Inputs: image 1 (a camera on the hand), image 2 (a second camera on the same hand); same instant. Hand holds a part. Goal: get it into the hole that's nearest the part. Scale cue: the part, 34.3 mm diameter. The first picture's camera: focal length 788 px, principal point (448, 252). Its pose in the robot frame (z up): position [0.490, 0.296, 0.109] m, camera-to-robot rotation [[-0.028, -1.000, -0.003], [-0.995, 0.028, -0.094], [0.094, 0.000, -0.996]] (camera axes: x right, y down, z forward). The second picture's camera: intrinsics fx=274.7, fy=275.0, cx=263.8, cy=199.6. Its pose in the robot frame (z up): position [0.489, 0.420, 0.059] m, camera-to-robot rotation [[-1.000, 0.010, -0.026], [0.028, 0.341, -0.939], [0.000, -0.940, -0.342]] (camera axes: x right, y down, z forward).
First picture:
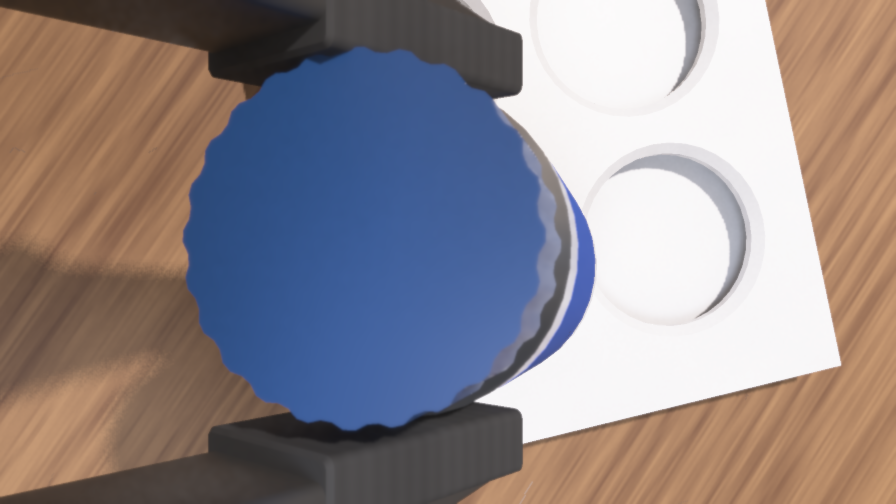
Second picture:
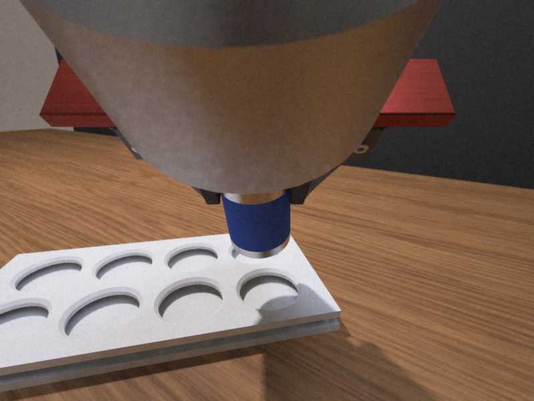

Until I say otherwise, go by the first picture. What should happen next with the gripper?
Tilt the part's tail end 19° right and 4° down in the image, pivoting on its leading end. Move the part 2 mm left and 5 mm down in the image. Then push it straight in.
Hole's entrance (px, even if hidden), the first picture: (454, 288)
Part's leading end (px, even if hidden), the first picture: (488, 266)
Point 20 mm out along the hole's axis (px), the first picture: (465, 293)
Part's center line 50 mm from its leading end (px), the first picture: (393, 244)
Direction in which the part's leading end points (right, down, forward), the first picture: [0.24, 0.06, 0.97]
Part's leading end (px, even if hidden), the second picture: (260, 237)
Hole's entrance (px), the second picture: (268, 286)
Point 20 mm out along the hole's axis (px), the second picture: (269, 258)
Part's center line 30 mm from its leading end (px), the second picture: (256, 196)
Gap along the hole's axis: 33 mm
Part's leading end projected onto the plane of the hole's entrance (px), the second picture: (260, 284)
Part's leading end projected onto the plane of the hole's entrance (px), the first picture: (465, 263)
